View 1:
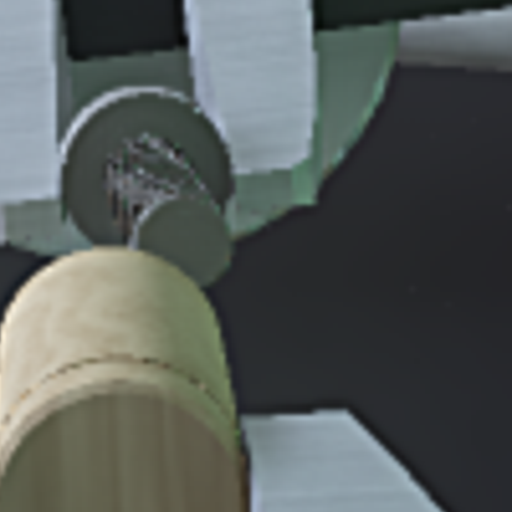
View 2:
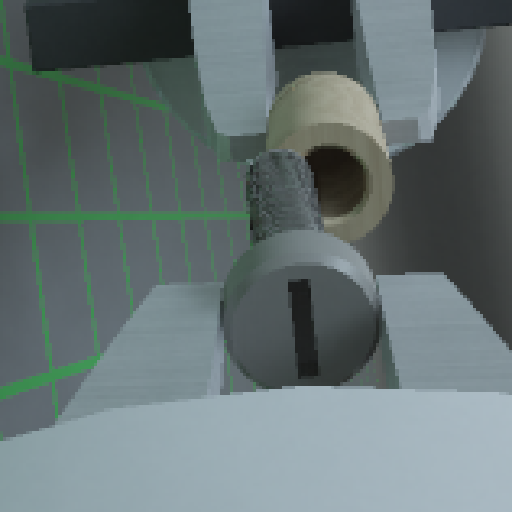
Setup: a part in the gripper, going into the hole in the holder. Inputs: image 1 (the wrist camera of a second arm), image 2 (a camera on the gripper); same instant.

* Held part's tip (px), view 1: [182, 245]
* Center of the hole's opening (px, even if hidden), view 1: [110, 355]
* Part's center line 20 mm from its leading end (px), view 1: [157, 197]
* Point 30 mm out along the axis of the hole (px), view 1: [103, 230]
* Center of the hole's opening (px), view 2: [329, 184]
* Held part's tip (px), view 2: [278, 178]
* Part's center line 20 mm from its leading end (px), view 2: [291, 255]
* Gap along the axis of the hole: 9.8 mm
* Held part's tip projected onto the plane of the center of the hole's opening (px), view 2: [278, 153]
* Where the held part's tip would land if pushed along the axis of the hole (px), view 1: [189, 287]
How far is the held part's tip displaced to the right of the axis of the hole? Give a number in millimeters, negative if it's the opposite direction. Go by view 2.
-6.1
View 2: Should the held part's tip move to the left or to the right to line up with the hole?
Right
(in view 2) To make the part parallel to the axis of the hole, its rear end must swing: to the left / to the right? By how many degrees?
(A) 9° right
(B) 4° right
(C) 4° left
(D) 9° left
C
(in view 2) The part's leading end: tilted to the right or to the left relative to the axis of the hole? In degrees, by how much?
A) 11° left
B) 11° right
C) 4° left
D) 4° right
C
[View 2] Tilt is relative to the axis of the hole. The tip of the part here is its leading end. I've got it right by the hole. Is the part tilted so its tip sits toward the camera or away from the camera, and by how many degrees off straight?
Tip toward the camera, 6°
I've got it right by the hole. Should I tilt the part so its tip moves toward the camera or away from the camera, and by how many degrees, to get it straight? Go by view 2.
Tip away from the camera, 6°
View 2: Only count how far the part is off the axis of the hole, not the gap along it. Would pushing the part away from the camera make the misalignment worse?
No
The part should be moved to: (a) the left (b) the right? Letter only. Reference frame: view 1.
a
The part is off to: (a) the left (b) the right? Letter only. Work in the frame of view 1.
b
